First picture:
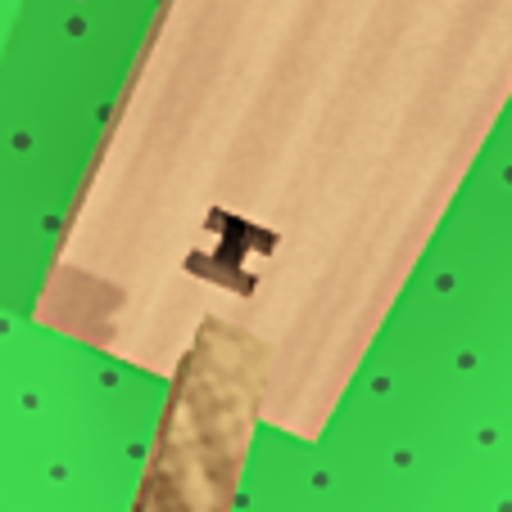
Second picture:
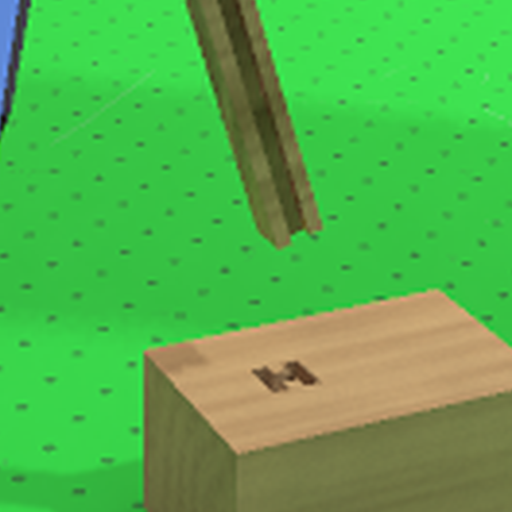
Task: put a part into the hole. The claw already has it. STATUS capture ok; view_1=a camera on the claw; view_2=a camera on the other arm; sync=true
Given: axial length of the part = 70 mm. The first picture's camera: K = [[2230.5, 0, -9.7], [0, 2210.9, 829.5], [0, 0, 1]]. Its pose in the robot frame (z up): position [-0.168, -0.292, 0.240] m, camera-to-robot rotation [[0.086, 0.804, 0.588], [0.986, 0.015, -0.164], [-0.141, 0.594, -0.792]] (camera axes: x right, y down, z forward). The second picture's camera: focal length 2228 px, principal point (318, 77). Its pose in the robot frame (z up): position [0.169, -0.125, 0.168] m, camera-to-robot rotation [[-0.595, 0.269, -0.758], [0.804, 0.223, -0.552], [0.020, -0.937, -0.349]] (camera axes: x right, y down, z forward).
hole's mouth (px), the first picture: (230, 253)
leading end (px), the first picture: (226, 354)
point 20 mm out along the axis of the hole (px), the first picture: (219, 328)
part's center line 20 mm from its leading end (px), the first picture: (185, 489)
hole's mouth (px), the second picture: (285, 375)
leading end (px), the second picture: (290, 229)
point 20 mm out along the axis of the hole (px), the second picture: (287, 257)
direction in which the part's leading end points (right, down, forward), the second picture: [0.25, 0.86, 0.45]
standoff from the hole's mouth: 25.1 mm
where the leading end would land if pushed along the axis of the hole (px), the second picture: (287, 379)
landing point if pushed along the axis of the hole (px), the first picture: (239, 258)
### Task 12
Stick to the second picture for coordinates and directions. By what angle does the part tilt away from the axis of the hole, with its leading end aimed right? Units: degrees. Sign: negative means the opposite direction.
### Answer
15
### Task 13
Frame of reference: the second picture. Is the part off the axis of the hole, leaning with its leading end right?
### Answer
yes
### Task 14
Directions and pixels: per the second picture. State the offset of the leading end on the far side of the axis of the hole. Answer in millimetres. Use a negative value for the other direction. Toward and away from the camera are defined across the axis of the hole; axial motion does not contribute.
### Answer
-1.0
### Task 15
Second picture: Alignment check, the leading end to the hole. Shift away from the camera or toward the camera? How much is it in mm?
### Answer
away, 1.0 mm
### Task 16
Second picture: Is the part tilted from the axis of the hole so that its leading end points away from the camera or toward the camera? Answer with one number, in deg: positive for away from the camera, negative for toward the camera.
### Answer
7
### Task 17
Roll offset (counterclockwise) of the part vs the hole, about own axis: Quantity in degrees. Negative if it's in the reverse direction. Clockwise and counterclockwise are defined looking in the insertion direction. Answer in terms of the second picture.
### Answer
-1
